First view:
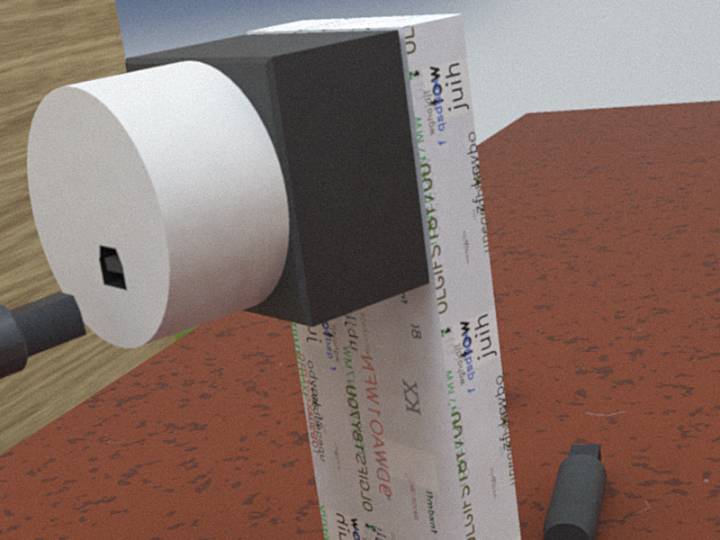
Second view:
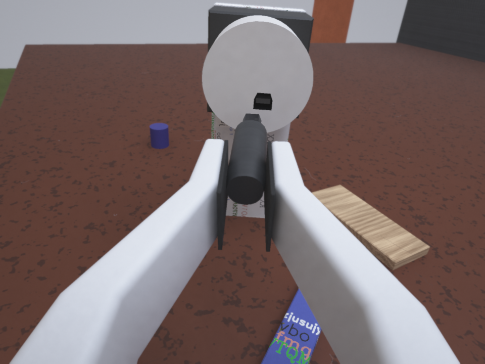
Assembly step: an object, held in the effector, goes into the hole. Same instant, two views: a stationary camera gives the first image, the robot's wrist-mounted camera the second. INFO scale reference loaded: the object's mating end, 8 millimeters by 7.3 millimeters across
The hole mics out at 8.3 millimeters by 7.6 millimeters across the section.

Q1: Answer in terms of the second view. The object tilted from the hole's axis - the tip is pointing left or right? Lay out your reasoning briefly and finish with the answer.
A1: Tip at (252, 121)
50 mm back along its center line: (245, 187)
If it were straight, that would be at (251, 179)
The difference has a component of 7.0 px left
At about 3.21 px/mm, that's 7.0 / 3.21 = 2.2 mm
Its rear end leans asin(2.2 / 50) = 3° that way, so its tip points right
So: Right
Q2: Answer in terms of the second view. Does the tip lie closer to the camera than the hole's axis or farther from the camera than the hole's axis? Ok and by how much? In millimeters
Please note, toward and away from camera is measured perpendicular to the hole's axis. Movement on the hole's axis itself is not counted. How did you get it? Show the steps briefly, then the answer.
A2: The second view: tip at (252, 121), hole at (263, 101)
The first view: tip at (72, 312), hole at (111, 267)
Let g be the gap along the axis, d the offset away from the second view's camera, and s the offset to the right in the second view
s ≈ -5.1 mm
In the second view it looks 7.9 mm out along the axis: 0.3 g + 0.95 d + 0.05 s = 7.9
In the first view it looks 8.9 mm out along the axis: 0.89 g + 0.06 d - 0.45 s = 8.9
Solving: g = 7.0 mm, d = 6.4 mm
So: Farther, 6.4 mm
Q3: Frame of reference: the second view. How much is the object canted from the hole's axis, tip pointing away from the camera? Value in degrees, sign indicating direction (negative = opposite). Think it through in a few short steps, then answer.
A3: If it were straight, the object would be seen about 21° from end-on
It's seen about 24° from end-on
Its rear end leans 24 - 21 = 3° farther from the camera, so its tip points closer to the camera
So: -3
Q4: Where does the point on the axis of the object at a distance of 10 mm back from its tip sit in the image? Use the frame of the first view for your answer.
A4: (21, 331)
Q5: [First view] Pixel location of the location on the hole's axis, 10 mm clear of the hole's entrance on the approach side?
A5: (61, 282)
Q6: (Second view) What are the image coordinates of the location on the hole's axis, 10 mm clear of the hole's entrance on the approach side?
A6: (263, 109)
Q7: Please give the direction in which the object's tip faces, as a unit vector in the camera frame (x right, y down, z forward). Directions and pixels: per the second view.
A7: [0.06, -0.56, 0.83]
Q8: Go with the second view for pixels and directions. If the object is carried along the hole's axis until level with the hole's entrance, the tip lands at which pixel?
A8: (252, 115)
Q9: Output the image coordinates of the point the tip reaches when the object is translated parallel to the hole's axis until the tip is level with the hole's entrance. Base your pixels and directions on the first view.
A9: (106, 301)
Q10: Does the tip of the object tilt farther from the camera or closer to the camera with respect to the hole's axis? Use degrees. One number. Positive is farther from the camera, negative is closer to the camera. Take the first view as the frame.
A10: -3
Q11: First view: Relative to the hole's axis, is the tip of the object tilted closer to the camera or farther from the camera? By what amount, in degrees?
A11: Closer, 3°
